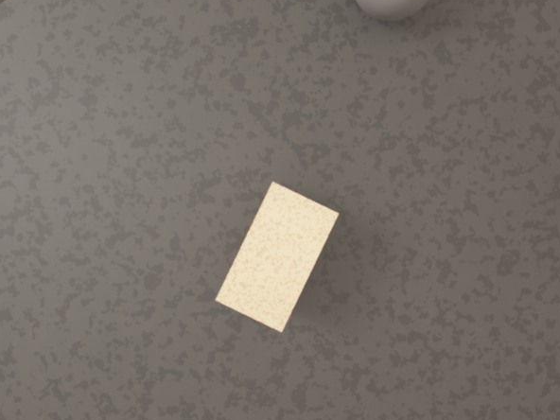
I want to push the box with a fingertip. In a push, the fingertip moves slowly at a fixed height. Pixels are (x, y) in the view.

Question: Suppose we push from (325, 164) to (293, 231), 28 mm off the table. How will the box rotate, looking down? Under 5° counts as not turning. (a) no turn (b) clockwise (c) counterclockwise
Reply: a

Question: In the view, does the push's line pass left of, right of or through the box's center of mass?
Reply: Through it

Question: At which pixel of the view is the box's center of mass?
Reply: (279, 253)

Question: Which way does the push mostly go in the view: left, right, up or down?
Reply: down
